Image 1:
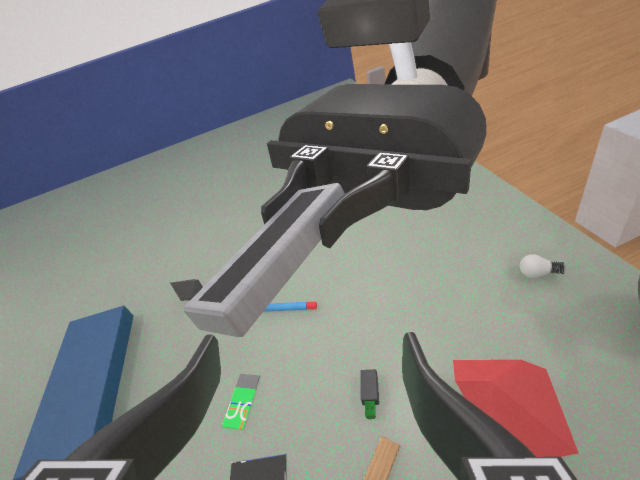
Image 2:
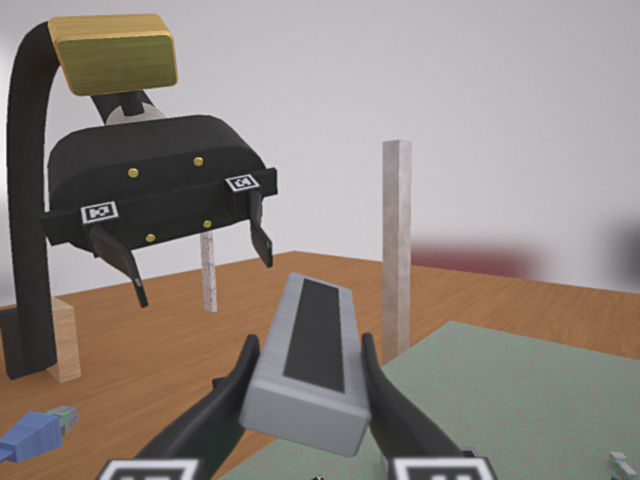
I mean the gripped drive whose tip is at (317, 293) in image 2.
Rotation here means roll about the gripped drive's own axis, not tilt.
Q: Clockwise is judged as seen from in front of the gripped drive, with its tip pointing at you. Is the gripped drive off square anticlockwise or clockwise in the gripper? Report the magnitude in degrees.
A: 18 degrees anticlockwise

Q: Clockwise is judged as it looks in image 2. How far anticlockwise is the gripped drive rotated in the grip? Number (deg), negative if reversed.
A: -18

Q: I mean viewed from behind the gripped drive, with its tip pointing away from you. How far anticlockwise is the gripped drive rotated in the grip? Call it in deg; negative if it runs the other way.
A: -18
